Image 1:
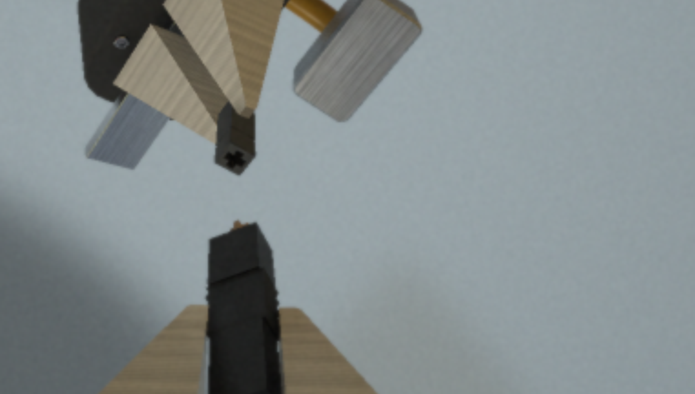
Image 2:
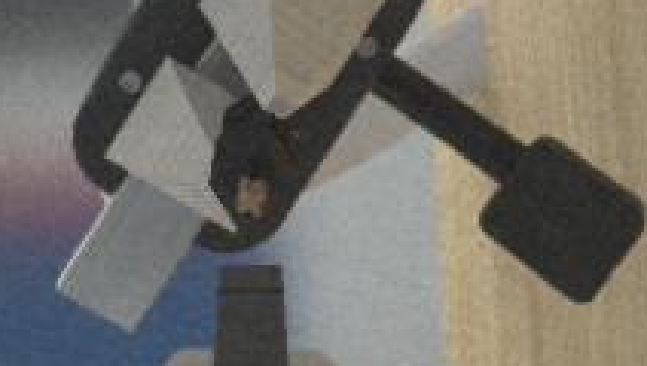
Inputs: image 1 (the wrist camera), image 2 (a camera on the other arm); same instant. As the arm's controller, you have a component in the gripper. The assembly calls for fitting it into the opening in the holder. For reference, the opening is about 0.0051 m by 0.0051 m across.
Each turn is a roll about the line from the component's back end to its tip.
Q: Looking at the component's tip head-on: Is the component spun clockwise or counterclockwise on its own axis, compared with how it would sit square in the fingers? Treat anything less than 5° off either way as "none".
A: Clockwise
